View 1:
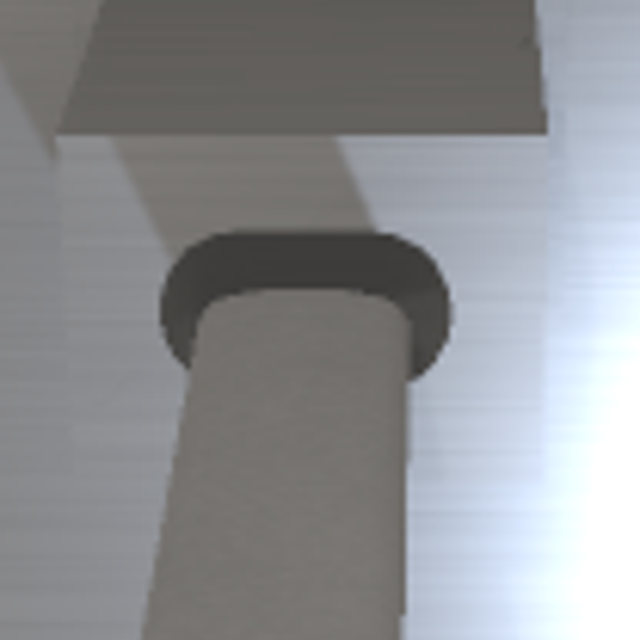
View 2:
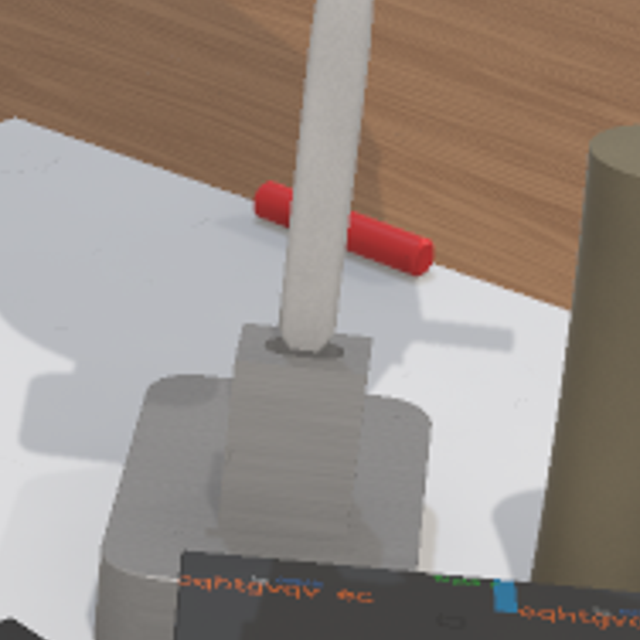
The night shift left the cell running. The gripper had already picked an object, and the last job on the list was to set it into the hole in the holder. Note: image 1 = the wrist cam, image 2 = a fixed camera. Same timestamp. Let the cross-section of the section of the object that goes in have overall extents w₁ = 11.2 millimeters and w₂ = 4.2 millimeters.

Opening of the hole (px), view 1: (305, 312)
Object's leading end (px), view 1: (305, 313)
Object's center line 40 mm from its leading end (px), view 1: (279, 570)
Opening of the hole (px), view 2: (304, 348)
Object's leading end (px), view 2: (304, 347)
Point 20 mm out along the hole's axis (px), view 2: (315, 253)
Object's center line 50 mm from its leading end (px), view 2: (333, 103)
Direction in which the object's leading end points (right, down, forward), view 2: [-0.04, 0.86, 0.51]
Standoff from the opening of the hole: 0.2 mm
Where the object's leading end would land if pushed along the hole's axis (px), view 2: (304, 348)
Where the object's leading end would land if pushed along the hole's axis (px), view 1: (305, 312)

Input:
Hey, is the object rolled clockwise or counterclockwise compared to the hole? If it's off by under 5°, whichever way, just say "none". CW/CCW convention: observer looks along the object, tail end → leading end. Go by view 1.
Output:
none

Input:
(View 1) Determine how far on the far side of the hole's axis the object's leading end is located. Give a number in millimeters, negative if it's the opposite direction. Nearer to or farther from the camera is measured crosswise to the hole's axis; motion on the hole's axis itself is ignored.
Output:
0.0

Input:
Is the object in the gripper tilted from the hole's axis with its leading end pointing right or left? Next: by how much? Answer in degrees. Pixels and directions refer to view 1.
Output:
0°

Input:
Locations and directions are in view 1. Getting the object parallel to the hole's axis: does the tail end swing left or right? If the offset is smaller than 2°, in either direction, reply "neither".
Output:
neither

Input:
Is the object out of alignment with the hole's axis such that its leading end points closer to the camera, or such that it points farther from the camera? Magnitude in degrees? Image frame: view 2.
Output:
0°
